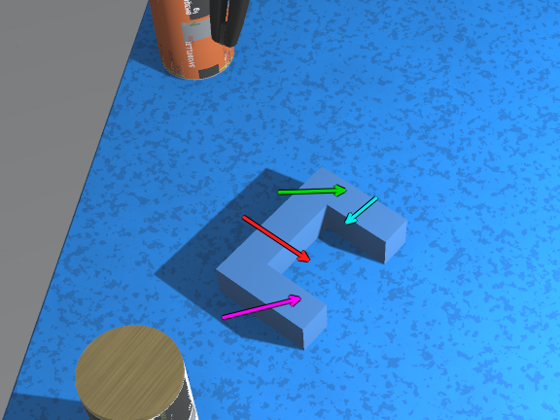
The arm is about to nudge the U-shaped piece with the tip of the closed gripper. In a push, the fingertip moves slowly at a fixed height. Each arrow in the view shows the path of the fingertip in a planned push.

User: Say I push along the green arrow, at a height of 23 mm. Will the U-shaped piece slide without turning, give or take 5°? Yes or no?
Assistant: No

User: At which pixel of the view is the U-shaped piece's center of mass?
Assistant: (304, 249)

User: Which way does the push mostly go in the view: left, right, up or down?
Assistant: right

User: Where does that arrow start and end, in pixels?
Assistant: From (279, 192) to (343, 190)
